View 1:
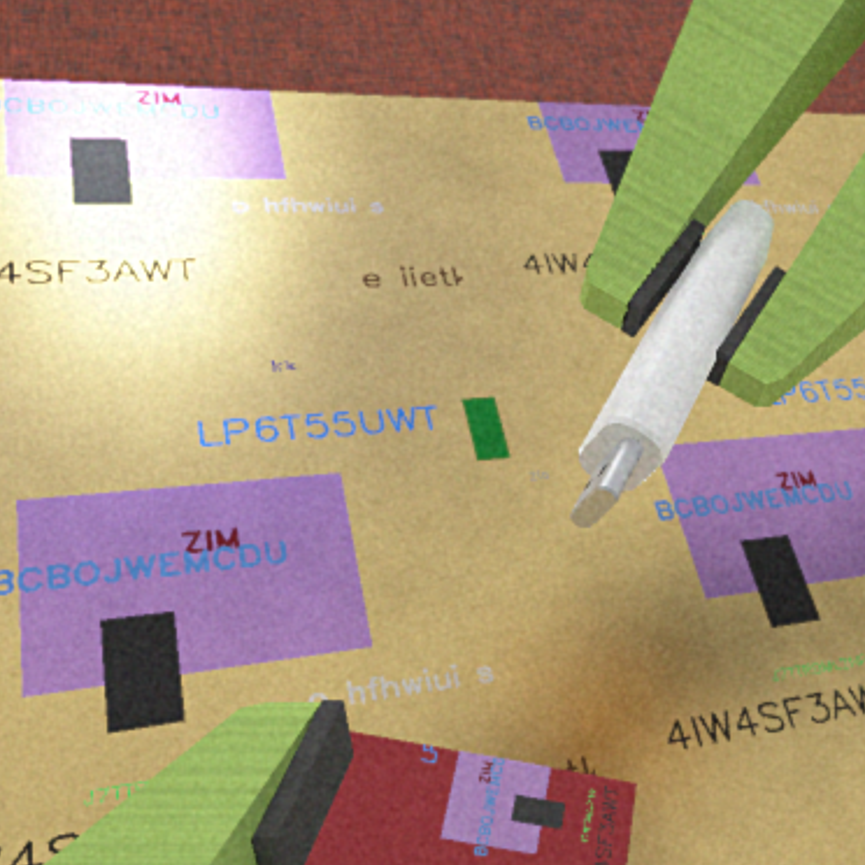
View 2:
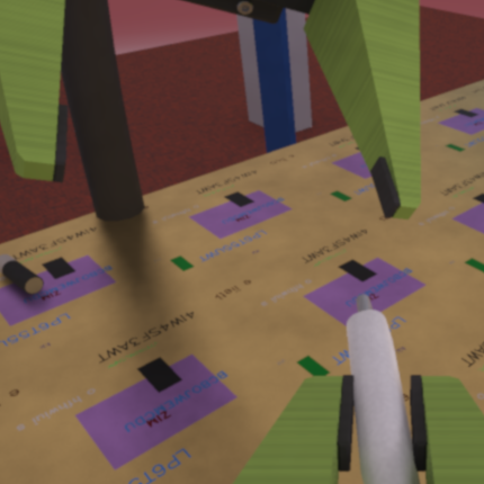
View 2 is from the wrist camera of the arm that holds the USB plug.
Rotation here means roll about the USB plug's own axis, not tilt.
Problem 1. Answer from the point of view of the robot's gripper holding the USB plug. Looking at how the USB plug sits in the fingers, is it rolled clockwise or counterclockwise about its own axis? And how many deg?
Counterclockwise, 14°
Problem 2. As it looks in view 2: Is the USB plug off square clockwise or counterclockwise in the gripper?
Counterclockwise
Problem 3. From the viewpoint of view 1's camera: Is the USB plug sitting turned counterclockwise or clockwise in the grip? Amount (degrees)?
Clockwise, 14°
